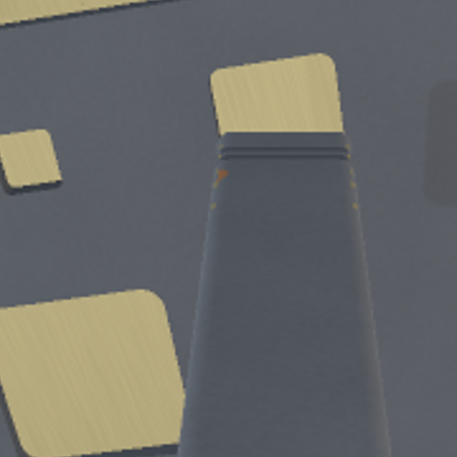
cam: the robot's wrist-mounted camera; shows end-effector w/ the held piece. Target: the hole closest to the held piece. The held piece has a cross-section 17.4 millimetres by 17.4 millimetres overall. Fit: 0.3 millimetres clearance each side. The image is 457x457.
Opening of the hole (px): (279, 124)
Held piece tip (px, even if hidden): (284, 193)
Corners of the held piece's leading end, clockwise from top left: (225, 136), (343, 136), (340, 247), (228, 247)
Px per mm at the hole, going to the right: 7.0
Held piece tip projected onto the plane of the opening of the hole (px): (285, 149)
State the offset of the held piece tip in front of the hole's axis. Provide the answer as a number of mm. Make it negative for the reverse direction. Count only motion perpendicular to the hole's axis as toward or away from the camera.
-3.6
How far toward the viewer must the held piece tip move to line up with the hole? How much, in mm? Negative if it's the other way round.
3.6
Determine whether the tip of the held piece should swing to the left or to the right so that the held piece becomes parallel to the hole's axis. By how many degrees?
0.6° right
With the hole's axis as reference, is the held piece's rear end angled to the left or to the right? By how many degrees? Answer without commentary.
0.6° right
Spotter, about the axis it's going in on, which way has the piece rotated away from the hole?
Clockwise
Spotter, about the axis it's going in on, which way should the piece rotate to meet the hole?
Counterclockwise
